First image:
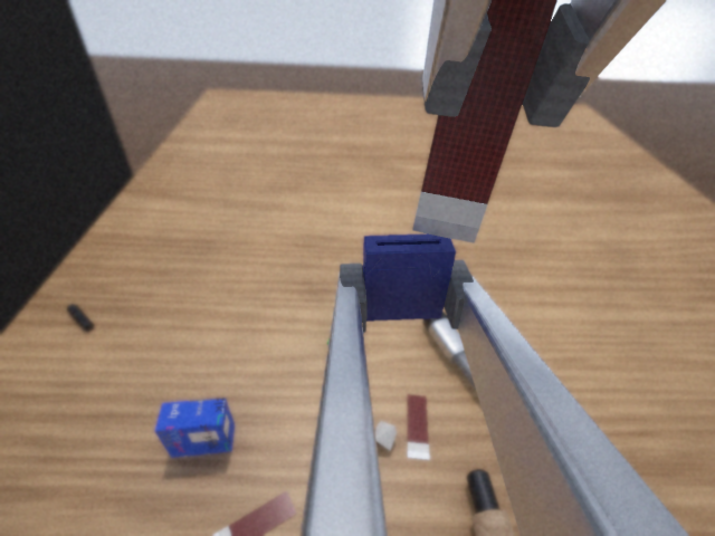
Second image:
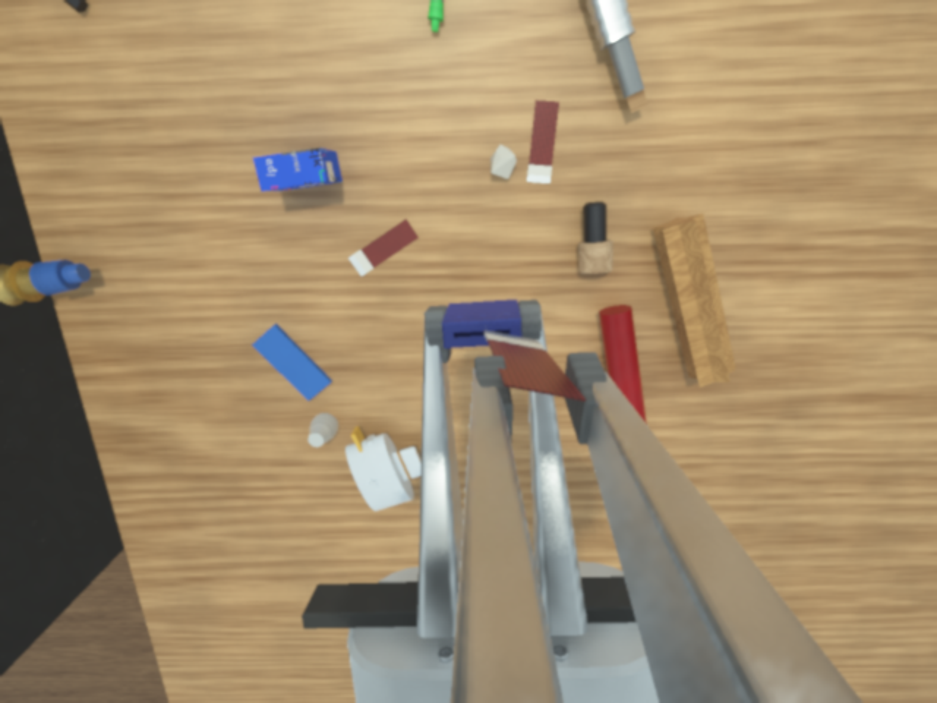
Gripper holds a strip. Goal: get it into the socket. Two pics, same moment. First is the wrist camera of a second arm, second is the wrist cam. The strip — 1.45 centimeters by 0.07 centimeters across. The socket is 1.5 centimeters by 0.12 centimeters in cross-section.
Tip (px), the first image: [443, 236]
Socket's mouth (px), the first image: [409, 242]
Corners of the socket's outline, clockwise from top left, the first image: [377, 241], [440, 239], [441, 242], [377, 244]
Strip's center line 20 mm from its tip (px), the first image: [466, 152]
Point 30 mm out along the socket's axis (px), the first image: [424, 113]
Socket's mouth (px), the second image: [481, 333]
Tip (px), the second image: [511, 336]
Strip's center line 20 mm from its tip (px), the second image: [522, 355]
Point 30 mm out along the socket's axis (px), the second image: [478, 373]
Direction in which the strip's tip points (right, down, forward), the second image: [-0.05, -0.24, 0.97]
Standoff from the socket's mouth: 2 mm
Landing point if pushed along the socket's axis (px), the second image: [510, 334]
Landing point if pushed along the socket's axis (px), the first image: [441, 242]

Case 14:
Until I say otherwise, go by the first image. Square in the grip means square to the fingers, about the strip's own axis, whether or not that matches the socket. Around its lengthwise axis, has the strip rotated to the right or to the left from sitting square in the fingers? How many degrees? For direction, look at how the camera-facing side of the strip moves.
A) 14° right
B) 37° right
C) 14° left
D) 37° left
C

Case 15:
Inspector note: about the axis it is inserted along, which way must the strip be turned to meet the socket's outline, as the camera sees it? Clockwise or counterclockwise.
counterclockwise

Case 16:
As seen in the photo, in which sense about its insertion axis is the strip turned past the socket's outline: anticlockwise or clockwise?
clockwise

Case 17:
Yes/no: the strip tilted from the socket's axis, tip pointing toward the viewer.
Yes

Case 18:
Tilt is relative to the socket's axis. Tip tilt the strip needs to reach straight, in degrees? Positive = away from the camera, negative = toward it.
+6°

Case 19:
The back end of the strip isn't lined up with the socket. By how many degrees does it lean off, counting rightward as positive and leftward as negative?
+4°

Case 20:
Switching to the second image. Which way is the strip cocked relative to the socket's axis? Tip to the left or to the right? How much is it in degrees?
Left, 6°
